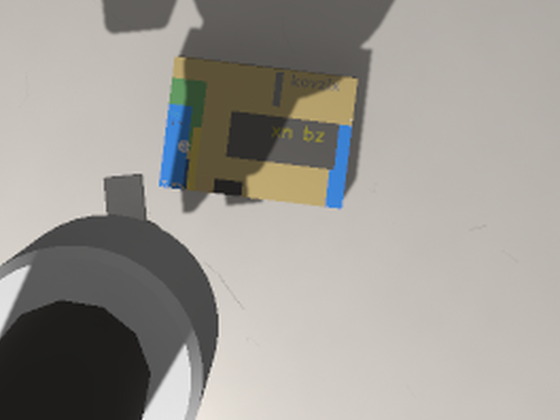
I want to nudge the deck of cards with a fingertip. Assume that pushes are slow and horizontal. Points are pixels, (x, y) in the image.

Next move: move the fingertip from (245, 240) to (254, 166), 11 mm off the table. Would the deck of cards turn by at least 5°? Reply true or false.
false
